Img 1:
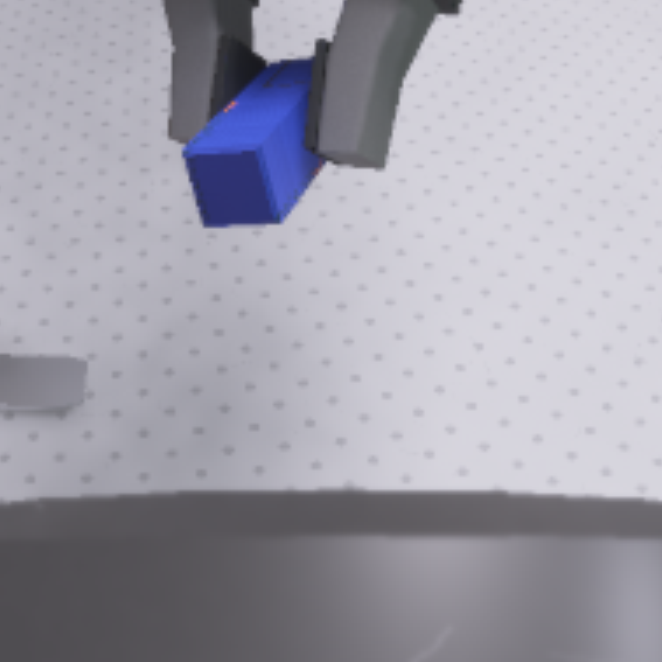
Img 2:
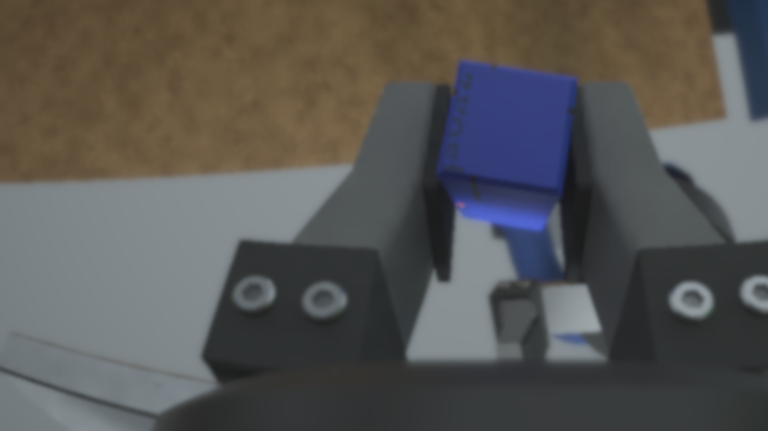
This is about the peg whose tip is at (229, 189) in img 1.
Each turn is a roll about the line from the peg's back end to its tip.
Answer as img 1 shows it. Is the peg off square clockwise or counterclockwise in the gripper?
counterclockwise
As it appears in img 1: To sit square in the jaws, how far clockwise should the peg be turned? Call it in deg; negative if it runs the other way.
9
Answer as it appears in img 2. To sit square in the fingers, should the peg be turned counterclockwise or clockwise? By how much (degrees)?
counterclockwise, 9°
